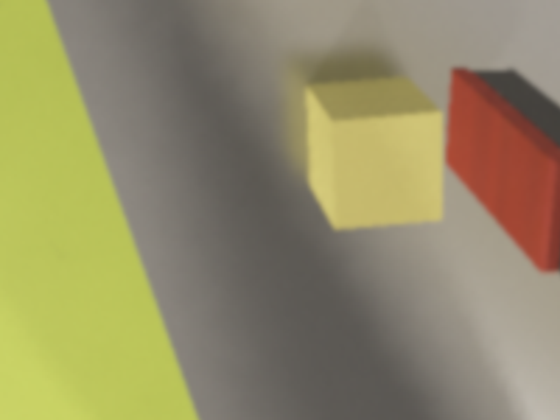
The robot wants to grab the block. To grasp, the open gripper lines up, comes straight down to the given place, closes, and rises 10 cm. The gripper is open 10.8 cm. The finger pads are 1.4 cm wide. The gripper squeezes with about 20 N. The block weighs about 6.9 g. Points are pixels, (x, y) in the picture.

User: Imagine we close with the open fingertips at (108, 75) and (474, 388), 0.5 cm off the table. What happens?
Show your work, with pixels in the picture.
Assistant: Way in: clear.
Between the pads: nothing. They close 0.2 cm to the side of it.
Answer: The fingers miss it, and close on air.
